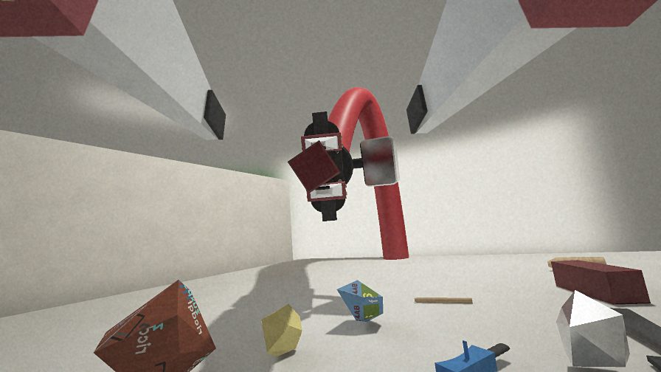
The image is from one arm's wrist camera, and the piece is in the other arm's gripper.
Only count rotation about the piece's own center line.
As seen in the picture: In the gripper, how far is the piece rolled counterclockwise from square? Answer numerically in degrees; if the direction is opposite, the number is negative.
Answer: 28

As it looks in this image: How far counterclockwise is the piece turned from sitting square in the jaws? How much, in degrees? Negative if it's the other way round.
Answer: 28

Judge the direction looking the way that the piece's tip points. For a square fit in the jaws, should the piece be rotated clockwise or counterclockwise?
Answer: Counterclockwise
